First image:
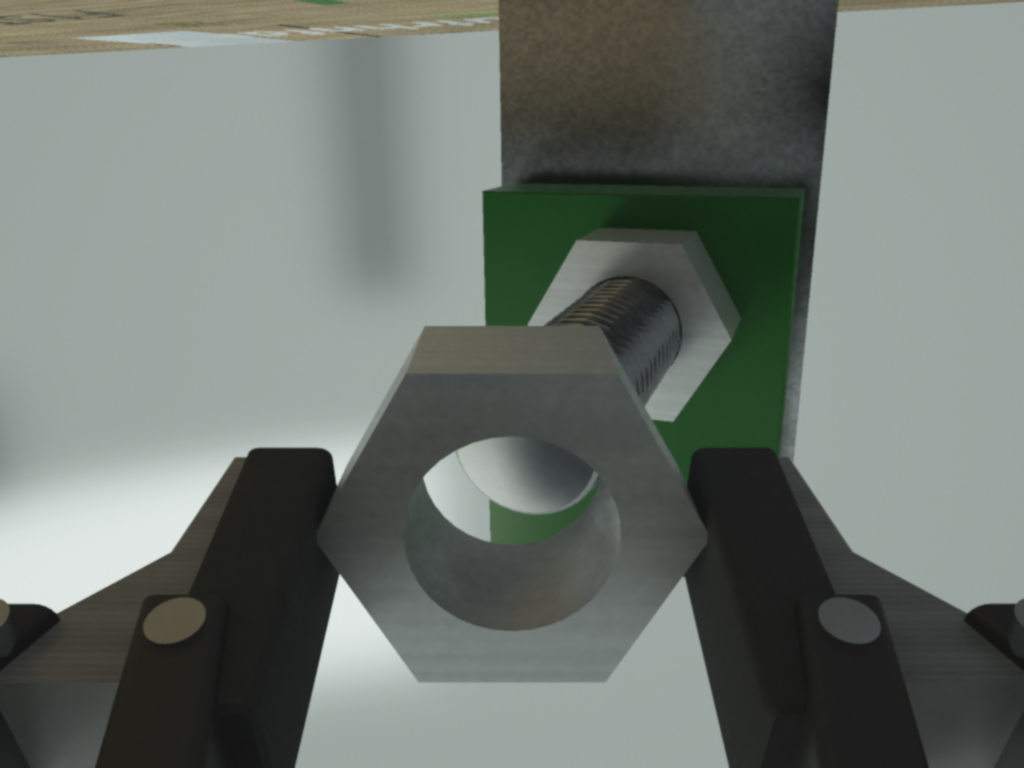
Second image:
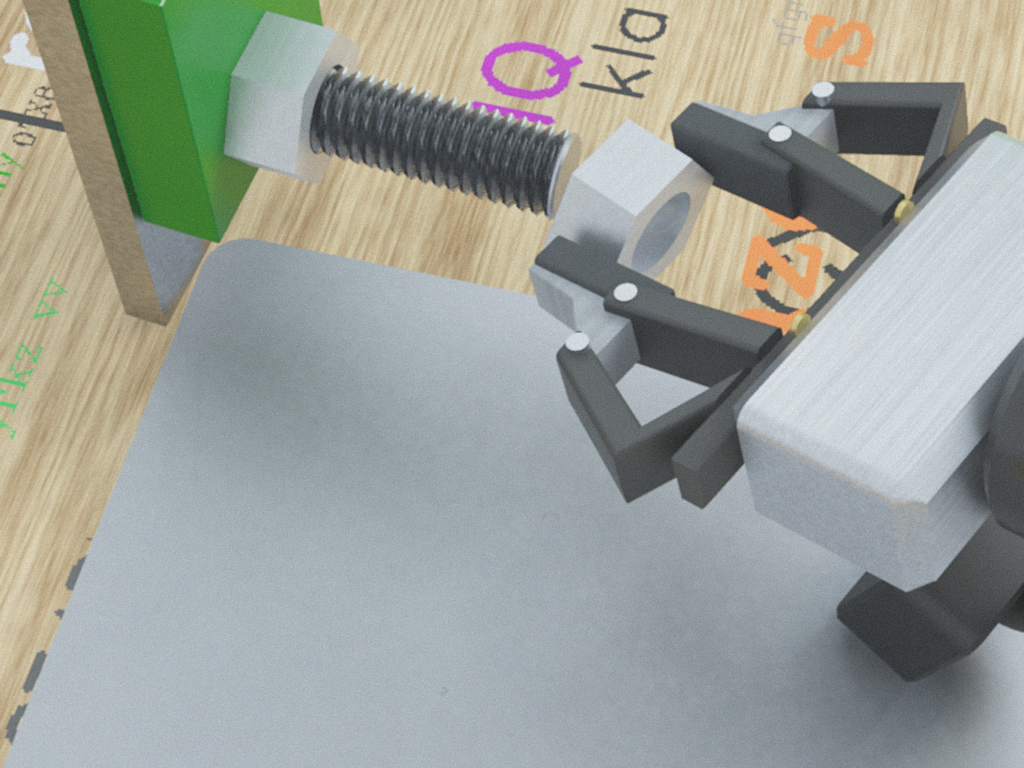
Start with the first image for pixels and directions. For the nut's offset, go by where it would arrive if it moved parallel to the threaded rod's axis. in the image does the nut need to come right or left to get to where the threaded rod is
left
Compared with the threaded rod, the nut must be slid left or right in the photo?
Left
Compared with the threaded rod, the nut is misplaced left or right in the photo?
Right
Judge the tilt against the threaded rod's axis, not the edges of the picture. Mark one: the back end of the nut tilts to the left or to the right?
right
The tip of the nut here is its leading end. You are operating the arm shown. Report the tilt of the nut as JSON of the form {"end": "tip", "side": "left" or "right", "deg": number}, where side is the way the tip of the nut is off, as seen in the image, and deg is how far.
{"end": "tip", "side": "left", "deg": 20}
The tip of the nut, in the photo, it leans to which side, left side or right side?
left
